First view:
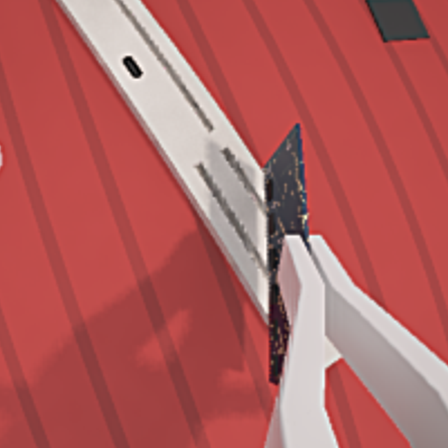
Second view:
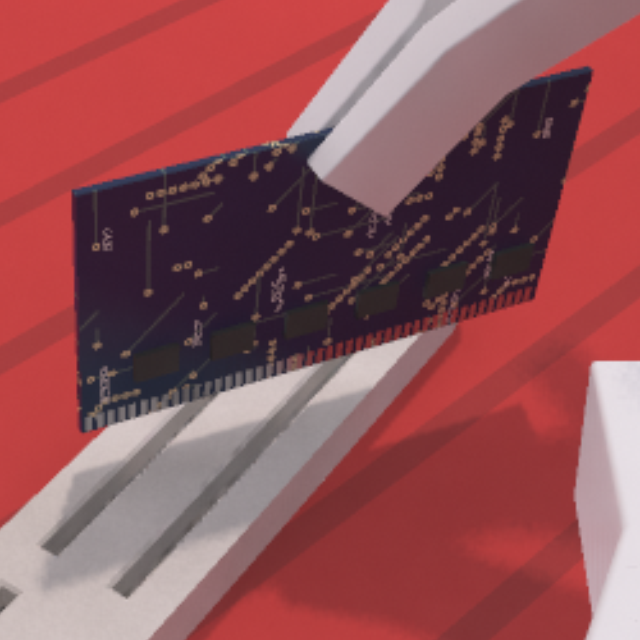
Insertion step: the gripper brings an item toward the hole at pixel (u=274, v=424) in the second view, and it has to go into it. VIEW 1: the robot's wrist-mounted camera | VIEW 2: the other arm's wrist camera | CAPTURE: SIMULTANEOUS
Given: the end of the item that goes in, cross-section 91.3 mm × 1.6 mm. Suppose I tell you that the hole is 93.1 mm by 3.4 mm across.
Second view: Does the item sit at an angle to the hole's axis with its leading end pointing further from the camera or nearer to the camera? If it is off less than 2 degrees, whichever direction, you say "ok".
ok
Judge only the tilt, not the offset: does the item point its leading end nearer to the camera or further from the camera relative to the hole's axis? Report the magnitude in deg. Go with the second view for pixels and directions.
1 degree further
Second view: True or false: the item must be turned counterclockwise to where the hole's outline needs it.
True
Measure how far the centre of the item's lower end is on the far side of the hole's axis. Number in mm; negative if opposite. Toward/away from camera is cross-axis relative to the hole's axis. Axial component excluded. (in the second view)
8.9
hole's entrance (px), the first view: (253, 251)
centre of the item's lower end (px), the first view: (268, 272)
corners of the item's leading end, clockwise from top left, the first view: (262, 173), (266, 173), (271, 376), (268, 376)
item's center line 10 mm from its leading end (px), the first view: (274, 270)
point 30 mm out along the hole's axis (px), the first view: (271, 242)
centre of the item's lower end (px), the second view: (318, 360)
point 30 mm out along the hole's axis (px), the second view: (289, 302)
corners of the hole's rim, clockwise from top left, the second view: (393, 286), (407, 293), (129, 593), (113, 583)
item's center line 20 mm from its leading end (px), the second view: (328, 279)
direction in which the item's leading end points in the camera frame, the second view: [-0.07, 0.68, 0.73]
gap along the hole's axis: 8.7 mm
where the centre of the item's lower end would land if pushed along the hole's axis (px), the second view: (313, 394)
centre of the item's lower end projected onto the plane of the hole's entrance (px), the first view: (263, 274)
